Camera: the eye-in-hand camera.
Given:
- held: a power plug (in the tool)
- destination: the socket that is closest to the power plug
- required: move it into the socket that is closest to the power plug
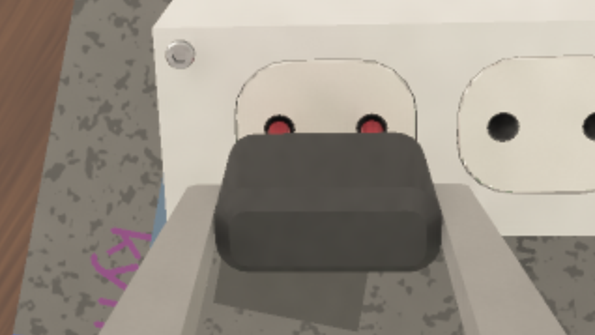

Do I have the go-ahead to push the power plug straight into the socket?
Yes. It's lined up and straight, so guide it straight in.
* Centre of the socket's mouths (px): [325, 128]
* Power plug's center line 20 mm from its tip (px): [326, 171]
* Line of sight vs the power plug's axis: 22°
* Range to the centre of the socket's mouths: 17.4 cm
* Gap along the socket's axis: 0.2 mm
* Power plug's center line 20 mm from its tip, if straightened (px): [325, 172]
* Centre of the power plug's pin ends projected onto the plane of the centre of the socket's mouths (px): [325, 129]
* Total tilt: 0°
